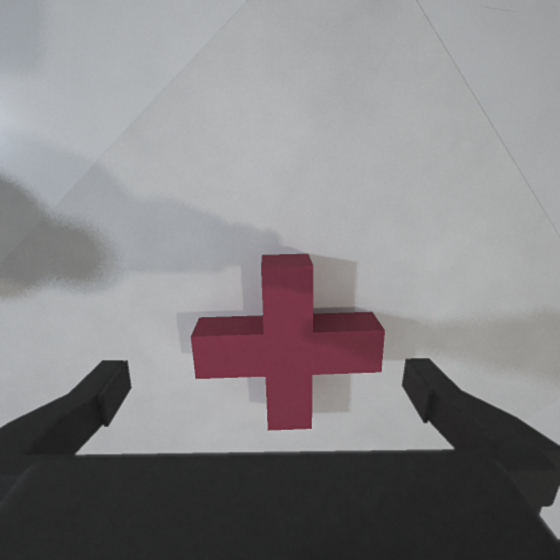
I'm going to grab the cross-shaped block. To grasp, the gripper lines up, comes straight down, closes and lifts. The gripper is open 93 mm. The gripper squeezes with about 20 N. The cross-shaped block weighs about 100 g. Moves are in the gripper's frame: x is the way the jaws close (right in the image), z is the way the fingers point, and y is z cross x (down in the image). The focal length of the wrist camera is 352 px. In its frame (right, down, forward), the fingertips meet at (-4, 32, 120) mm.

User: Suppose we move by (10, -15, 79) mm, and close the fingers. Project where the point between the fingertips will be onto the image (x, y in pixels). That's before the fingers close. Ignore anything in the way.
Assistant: (287, 265)

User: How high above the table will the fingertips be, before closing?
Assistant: 9 mm

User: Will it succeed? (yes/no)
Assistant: yes

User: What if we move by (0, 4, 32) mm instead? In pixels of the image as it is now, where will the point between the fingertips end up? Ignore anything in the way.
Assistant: (268, 337)

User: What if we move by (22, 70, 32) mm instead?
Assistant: (313, 457)
